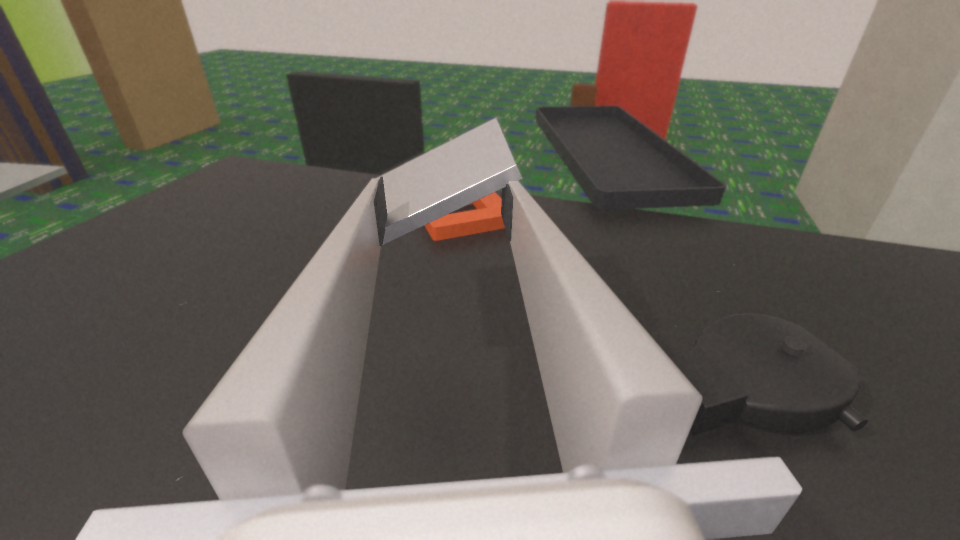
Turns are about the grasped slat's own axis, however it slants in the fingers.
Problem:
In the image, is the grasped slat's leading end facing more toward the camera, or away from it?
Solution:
Away
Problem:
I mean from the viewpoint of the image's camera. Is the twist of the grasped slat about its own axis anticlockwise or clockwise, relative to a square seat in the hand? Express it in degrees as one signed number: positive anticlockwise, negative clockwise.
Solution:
+26
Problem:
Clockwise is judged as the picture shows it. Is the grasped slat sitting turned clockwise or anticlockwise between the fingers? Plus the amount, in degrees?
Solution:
Anticlockwise, 26 degrees
